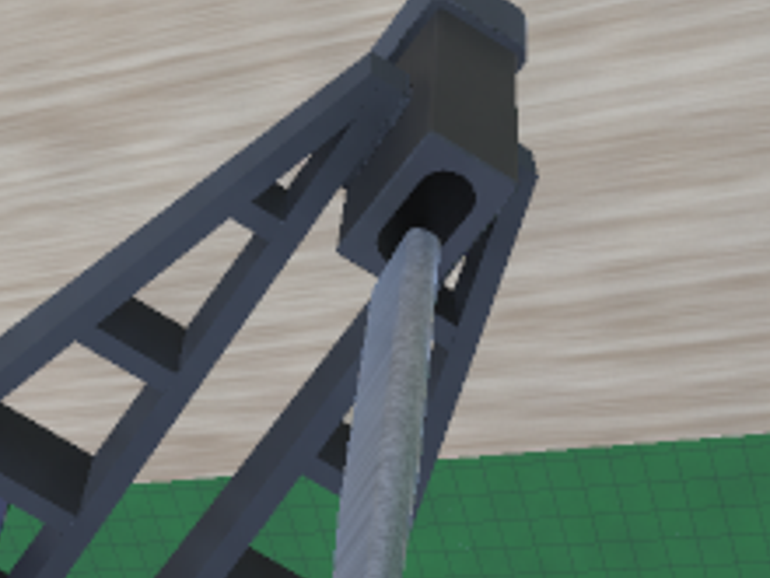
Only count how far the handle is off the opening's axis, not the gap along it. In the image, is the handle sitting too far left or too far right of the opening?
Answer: Left
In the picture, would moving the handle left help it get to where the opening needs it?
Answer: No
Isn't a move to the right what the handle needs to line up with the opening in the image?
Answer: Yes
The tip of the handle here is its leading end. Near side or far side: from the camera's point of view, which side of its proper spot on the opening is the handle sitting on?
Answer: Far side
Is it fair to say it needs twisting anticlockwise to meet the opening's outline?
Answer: No
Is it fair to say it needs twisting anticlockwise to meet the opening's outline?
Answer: No
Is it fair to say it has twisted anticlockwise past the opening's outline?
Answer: Yes
